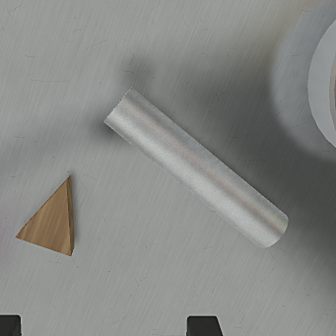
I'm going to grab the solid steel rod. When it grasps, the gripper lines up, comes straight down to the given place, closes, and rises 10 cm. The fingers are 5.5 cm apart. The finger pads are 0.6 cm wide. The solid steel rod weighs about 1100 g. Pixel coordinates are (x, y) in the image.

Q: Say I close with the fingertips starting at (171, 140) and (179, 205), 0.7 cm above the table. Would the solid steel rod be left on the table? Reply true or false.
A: true
